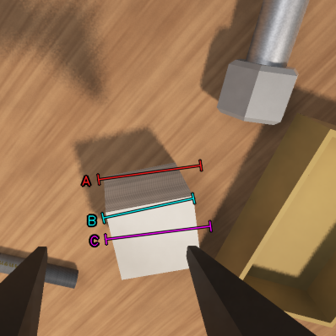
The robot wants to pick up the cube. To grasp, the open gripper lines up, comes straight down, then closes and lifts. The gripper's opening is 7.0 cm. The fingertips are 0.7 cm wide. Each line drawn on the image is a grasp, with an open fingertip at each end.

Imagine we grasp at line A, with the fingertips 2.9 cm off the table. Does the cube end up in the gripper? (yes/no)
no
